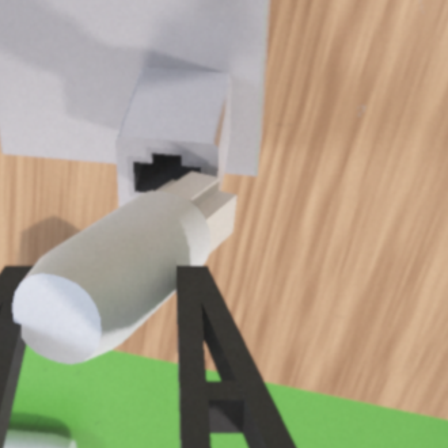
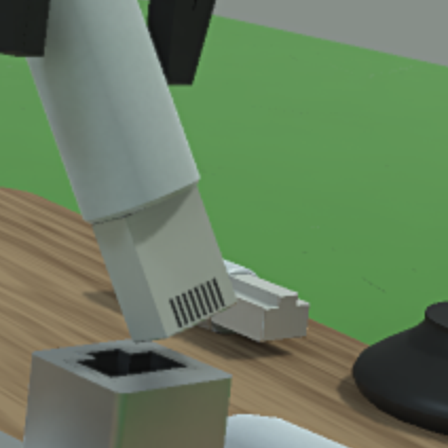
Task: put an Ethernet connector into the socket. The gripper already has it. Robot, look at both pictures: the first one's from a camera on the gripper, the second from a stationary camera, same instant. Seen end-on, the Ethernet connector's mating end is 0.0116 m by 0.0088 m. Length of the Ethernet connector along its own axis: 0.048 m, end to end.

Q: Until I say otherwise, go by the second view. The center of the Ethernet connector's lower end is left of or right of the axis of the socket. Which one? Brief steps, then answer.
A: Tip at (186, 323), socket at (132, 364)
Gap along the axis ≈ 4.5 mm
Pushed straight in, it lands at (182, 361)
Its miss has a component of 49.7 px right
Scale that way ≈ 8.56 px/mm
Offset = 49.7 / 8.56 = 5.8 mm
Answer: right
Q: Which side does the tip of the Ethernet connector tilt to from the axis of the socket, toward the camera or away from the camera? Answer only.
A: toward
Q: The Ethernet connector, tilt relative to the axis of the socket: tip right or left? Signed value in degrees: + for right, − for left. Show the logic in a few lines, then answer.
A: Tip at (186, 323)
30 mm back along its center line: (100, 82)
If it were straight, that would be at (213, 72)
The difference has a component of 111.1 px left
At about 8.57 px/mm, that's 111.1 / 8.57 = 13.0 mm
Its rear end leans asin(13.0 / 30) = 26° that way, so its tip points right
Answer: 26
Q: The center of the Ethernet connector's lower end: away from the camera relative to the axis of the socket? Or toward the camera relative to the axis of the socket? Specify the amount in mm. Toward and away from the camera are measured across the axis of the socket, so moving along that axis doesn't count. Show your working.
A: The second view: tip at (186, 323), socket at (132, 364)
The first view: tip at (202, 205), socket at (167, 179)
Let g be the gap along the axis, d the offset away from the second view's camera, and s the offset to the right in the second view
s ≈ 5.8 mm
In the second view it looks 5.3 mm out along the axis: 0.96 g + 0.28 d = 5.3
In the first view it looks 2.7 mm out along the axis: 0.64 g - 0.66 d + 0.39 s = 2.7
Solving: g = 4.5 mm, d = 3.7 mm
Answer: 3.7 mm away
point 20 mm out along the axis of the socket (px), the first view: (146, 260)
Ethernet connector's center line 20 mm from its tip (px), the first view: (153, 243)
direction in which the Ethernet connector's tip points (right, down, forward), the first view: [0.41, -0.18, 0.90]
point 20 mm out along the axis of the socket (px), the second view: (149, 195)
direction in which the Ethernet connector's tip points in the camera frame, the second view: [0.33, 0.94, 0.00]
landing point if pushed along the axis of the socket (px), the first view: (206, 188)
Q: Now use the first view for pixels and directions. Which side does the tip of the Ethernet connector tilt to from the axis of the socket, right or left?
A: right
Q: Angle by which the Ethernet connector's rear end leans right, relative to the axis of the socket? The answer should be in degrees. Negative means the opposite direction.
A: -18
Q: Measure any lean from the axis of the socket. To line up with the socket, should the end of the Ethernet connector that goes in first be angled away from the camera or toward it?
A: toward
